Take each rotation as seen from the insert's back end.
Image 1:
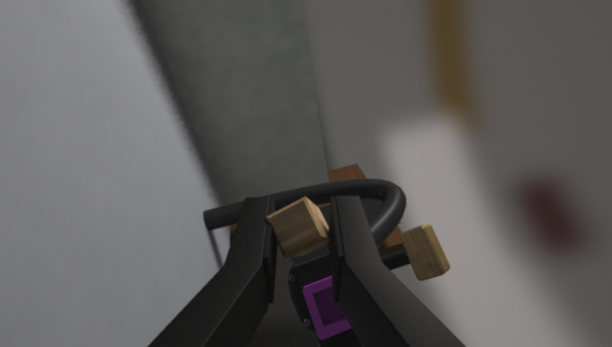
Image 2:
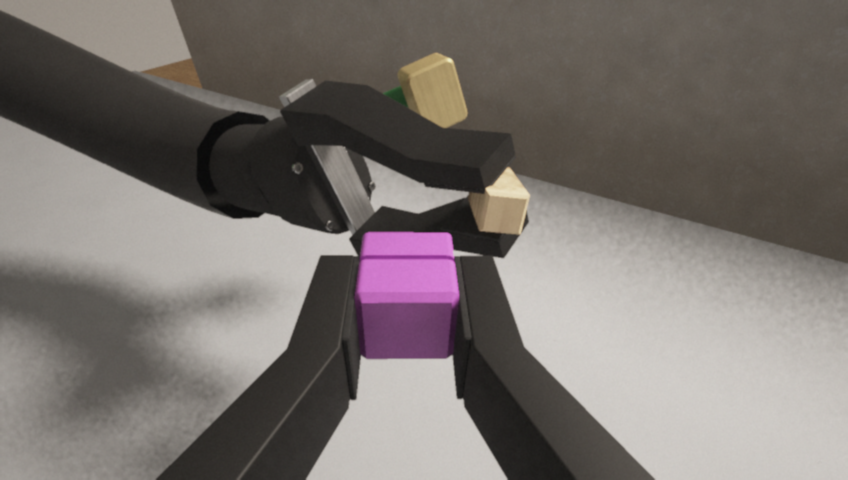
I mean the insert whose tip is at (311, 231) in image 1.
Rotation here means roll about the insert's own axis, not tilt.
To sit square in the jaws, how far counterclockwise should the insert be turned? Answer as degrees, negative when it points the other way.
-25
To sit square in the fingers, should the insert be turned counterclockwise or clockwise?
Clockwise
